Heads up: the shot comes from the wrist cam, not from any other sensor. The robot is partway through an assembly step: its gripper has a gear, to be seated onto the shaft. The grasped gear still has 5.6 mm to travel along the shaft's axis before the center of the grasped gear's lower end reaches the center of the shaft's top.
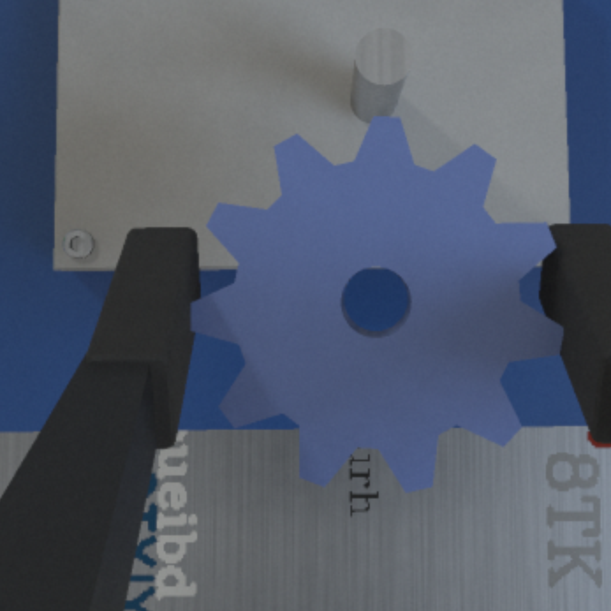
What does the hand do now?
Tilt the gear's upper end 2 degrees to the right, pivoting on its bottom. Move the gear 0.002 m to the right and 0.042 m toward the top of the picture. Then guide it straight on.
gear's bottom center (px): (375, 298)
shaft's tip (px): (383, 56)
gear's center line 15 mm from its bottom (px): (376, 301)
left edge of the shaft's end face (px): (354, 56)
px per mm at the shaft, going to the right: 5.7
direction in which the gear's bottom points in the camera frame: [0.04, 0.09, 1.00]
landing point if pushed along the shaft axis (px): (374, 298)
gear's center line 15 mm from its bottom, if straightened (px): (380, 300)
